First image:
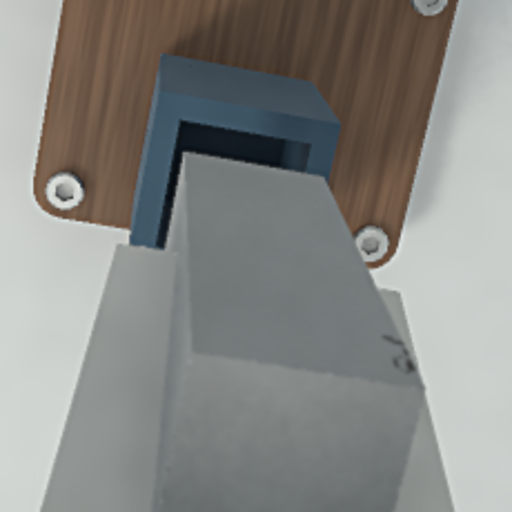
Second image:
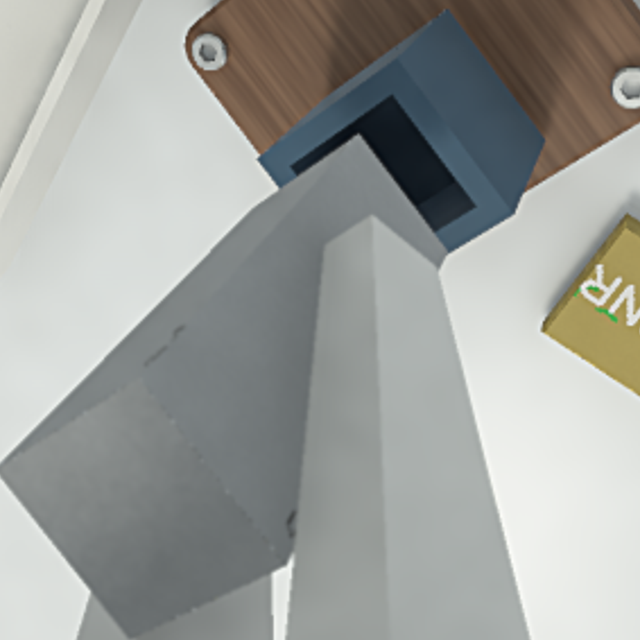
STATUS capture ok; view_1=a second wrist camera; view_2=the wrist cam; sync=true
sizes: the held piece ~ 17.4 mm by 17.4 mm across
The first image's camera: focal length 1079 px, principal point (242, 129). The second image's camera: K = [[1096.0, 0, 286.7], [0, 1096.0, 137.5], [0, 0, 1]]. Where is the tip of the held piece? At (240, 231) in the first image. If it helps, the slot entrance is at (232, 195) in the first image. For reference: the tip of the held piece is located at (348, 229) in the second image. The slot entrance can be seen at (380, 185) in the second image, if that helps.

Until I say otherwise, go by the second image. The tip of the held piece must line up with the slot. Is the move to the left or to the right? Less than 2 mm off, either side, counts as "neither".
neither
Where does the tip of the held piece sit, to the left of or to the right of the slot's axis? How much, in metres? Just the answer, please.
0.0001 m right
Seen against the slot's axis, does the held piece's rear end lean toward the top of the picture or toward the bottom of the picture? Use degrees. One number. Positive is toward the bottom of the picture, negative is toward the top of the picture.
0.4
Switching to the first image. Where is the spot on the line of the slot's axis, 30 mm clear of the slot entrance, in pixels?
(248, 275)
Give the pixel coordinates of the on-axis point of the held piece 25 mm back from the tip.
(254, 312)
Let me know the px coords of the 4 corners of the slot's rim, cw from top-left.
(179, 119), (311, 143), (283, 268), (155, 246)
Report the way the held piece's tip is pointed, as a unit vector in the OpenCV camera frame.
[-0.06, -0.24, 0.97]
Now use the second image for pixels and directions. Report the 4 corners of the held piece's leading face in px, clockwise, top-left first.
(253, 207), (358, 134), (448, 252), (338, 318)
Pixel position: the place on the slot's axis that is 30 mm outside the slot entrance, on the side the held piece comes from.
(307, 282)
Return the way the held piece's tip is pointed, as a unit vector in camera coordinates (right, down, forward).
[0.34, -0.32, 0.89]
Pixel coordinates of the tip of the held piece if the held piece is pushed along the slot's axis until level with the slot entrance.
(381, 185)
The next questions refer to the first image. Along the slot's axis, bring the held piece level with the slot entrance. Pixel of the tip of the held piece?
(233, 196)
